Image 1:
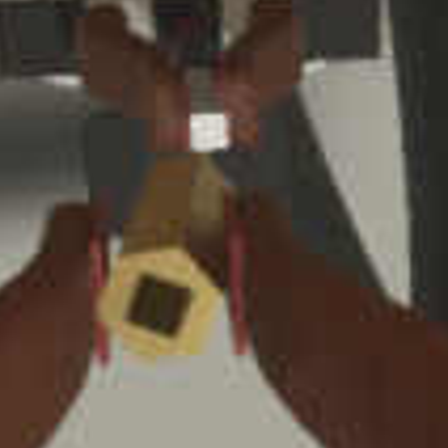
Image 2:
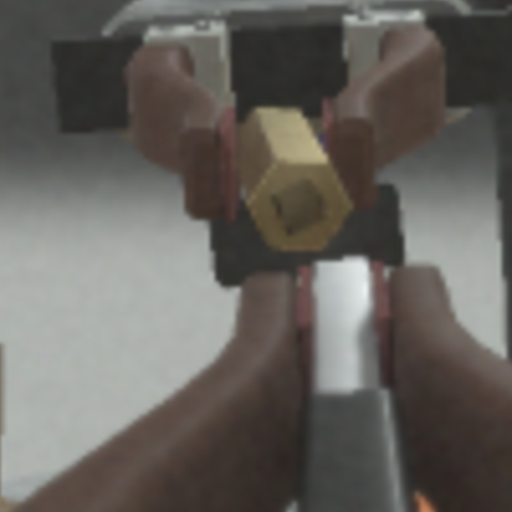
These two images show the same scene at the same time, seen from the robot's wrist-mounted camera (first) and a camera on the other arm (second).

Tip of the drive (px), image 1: (209, 131)
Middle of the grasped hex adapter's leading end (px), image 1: (186, 196)
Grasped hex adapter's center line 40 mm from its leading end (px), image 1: (161, 297)
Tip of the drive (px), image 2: (341, 285)
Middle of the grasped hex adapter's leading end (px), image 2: (299, 206)
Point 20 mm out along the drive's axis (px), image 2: (338, 240)
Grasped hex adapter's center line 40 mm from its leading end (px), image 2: (275, 149)
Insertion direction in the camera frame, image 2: [0.02, 0.19, -0.98]
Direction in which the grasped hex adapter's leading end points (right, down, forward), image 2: [0.13, 0.18, -0.97]
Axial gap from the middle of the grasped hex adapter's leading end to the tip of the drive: 32.7 mm
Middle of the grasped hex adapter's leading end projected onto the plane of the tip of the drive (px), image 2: (297, 273)
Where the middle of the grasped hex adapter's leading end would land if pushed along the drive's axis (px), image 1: (180, 143)
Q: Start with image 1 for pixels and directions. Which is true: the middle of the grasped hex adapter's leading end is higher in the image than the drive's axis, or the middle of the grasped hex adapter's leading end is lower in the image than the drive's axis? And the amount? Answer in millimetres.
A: Lower, 2.2 mm
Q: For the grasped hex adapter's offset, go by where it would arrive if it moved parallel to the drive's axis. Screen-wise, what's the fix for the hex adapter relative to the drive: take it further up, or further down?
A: Take it further up on the screen.
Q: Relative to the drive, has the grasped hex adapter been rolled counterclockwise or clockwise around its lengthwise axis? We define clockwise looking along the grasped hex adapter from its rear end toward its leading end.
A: Clockwise
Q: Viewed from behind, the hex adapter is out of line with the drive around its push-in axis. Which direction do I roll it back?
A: Counterclockwise
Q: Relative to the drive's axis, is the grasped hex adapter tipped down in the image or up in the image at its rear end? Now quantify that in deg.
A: 0°
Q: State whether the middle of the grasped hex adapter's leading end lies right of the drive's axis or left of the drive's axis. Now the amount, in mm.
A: Left, 5.1 mm
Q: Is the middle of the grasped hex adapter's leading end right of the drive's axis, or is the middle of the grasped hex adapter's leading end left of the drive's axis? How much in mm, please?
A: Left, 5.1 mm
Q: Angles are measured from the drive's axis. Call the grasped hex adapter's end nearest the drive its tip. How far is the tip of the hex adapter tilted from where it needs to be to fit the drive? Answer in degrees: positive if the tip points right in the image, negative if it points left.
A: +6°
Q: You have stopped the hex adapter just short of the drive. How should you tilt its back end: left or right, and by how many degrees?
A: Right, 6°
